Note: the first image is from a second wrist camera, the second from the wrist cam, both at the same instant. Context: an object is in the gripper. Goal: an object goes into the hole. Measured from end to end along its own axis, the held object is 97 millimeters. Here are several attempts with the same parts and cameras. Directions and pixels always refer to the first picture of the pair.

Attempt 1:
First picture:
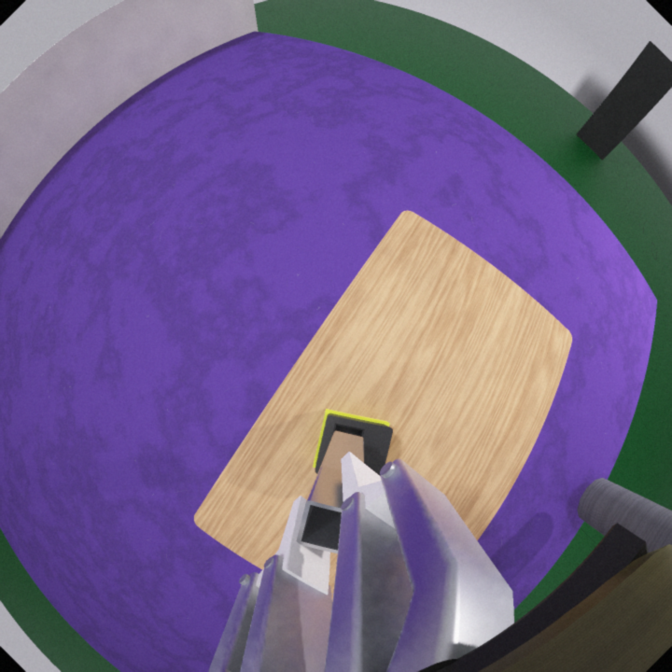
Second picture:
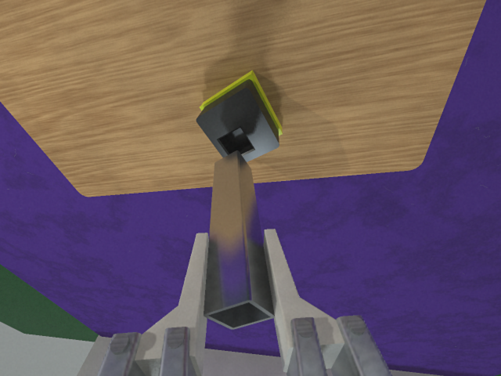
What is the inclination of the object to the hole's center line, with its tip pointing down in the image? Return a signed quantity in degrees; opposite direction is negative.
-7
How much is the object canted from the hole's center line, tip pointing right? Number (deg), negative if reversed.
7
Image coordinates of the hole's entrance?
(346, 441)
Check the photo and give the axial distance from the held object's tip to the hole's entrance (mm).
29.1

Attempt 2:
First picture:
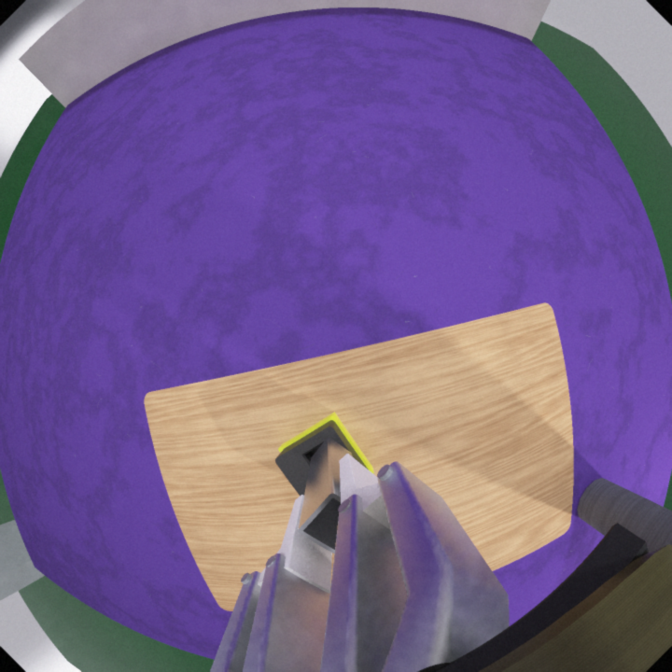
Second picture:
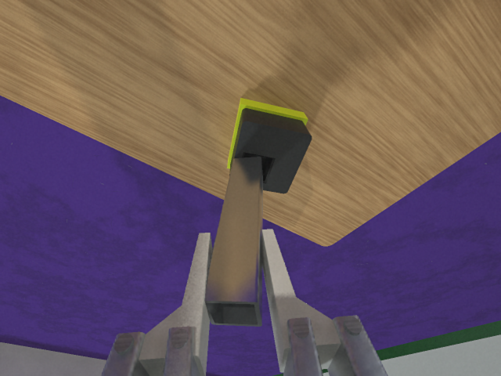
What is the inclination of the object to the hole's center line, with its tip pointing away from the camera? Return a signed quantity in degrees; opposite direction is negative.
3
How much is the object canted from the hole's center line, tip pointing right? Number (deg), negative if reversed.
-4
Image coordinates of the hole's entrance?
(325, 460)
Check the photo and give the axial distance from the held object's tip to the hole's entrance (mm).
1.9

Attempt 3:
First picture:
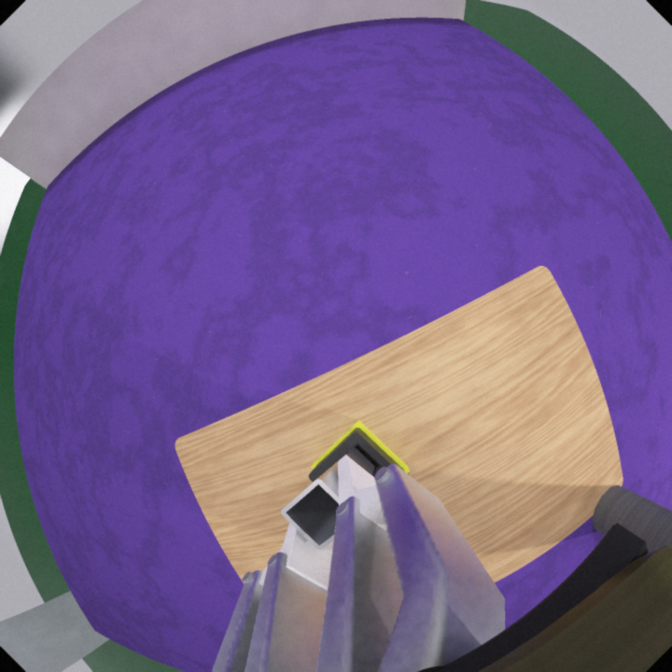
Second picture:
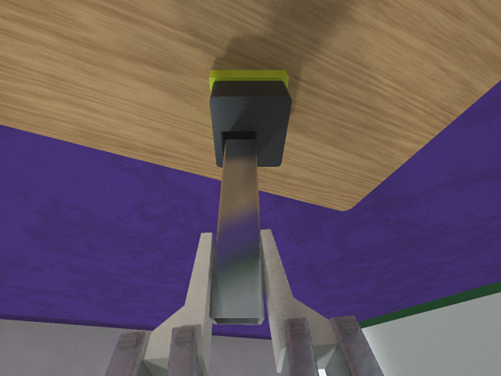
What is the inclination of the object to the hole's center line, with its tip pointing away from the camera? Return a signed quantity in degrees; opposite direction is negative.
5
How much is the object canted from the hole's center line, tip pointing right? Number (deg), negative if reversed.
4
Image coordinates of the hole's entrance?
(357, 466)
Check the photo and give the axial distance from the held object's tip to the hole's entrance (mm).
3.7

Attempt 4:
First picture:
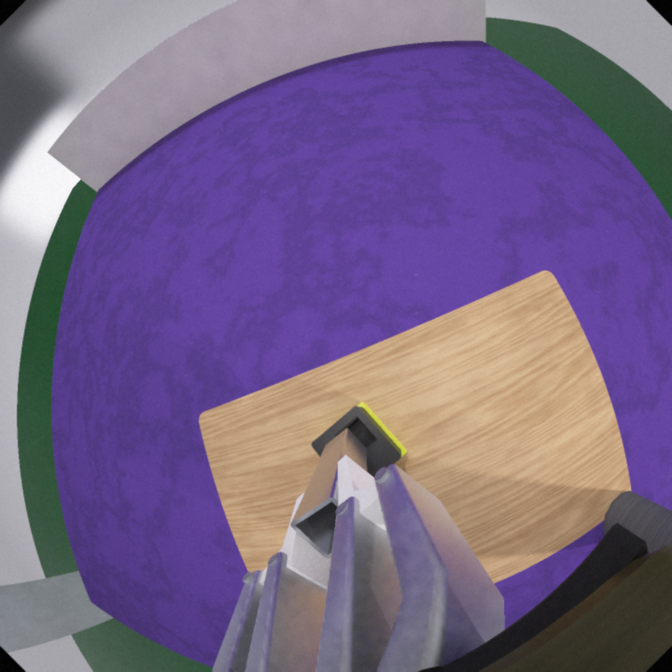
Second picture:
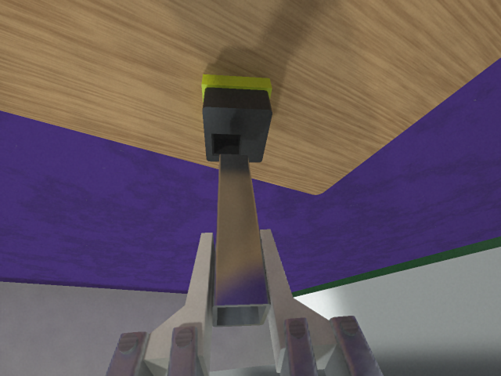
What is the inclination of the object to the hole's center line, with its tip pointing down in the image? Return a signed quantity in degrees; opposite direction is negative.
-11
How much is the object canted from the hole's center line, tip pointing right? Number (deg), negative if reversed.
-9
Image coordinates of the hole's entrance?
(355, 437)
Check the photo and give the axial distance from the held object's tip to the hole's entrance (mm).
24.1

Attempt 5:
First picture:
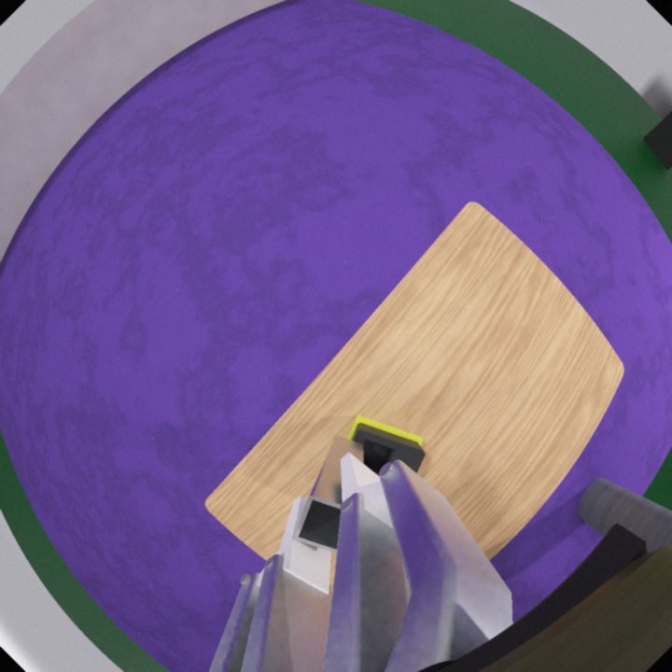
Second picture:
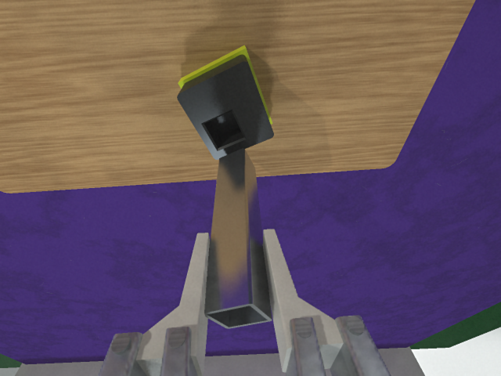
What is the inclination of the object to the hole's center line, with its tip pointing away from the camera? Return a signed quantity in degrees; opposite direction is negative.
2
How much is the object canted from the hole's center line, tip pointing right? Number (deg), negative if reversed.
0
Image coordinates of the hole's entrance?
(374, 458)
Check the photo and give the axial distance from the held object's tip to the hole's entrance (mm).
11.1
